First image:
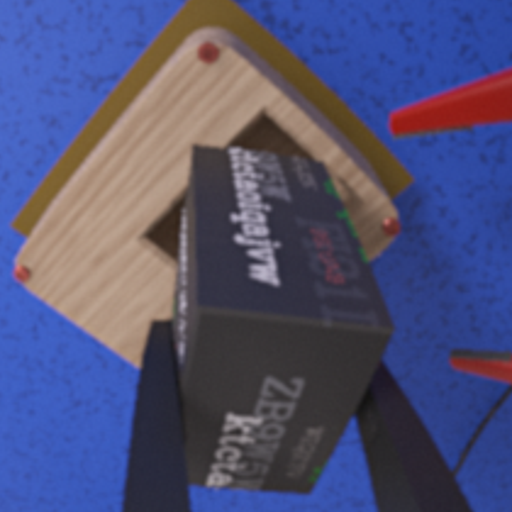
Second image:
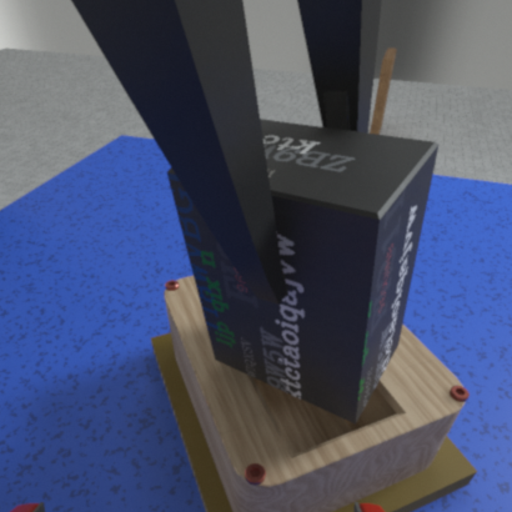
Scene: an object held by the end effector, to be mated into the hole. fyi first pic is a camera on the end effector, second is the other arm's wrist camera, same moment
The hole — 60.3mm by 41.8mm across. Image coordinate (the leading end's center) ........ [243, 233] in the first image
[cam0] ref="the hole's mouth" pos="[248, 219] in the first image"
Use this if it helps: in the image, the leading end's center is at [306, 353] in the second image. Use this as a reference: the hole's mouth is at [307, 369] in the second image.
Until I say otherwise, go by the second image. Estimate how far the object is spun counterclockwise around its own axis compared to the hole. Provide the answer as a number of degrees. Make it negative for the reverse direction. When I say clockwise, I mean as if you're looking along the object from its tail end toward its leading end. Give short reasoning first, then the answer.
Across its leading end, its midline runs from [245, 329] to [376, 382]
Matched to the hole, that would run from [275, 310] to [344, 409]
So it's rolled about 34° counterclockwise
Answer: 34
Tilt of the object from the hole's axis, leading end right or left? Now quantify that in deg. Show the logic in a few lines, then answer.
Leading end at [306, 353]
50 mm back along its center line: [303, 244]
If it were straight, that would be at [319, 241]
The difference has a component of 15.4 px left
At about 3.3 px/mm, that's 15.4 / 3.3 = 4.7 mm
Its tail end leans asin(4.7 / 50) = 5° that way, so its leading end points right
Answer: 5° right
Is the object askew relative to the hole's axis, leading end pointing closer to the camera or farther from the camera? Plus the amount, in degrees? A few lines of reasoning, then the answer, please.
If it were straight, the object would be seen about 44° from end-on
It's seen about 41° from end-on
Its tail end leans 44 - 41 = 3° closer to the camera, so its leading end points farther from the camera
Answer: 3° farther
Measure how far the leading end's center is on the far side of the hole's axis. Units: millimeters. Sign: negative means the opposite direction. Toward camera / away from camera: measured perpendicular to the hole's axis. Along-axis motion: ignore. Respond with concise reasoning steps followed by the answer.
The second image: leading end at [306, 353], hole at [307, 369]
The first image: leading end at [243, 233], hole at [248, 219]
Let g be the gap along the axis, d the offset away from the second image's camera, and s the offset to the right in the second image
s ≈ -1.3 mm
In the second image it looks 5.6 mm out along the axis: 0.67 g + 0.75 d = 5.6
In the first image it looks -1.9 mm across the axis (right is positive): -0.98 d - 0.19 s = -1.9
Solving: g = 5.9 mm, d = 2.2 mm
Answer: 2.2
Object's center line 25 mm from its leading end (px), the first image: [249, 278]
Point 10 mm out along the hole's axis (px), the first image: [249, 233]
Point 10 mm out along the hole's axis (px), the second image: [309, 351]
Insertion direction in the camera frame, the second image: [-0.01, 0.74, 0.68]
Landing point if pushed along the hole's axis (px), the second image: [304, 364]
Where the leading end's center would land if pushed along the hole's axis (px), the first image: [242, 224]
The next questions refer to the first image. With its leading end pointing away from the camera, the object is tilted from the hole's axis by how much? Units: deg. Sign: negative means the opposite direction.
-5
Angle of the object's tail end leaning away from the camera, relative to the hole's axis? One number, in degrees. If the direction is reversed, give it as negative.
5
